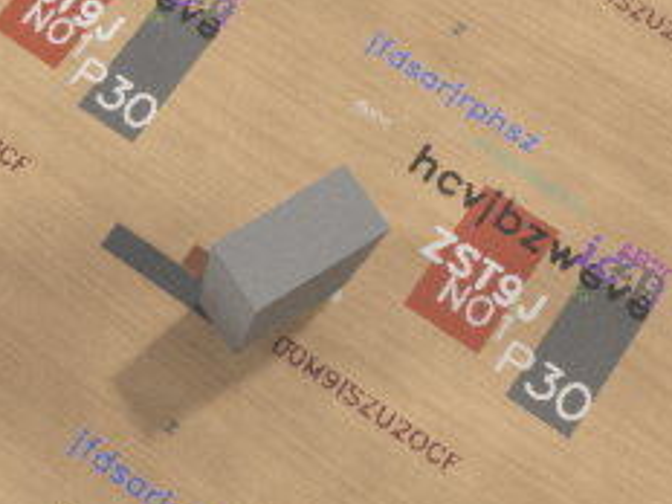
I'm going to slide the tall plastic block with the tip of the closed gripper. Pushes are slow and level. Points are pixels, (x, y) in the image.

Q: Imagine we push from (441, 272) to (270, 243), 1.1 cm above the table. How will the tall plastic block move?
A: It slides, and turns counterclockwise by about 30° (seen from above).
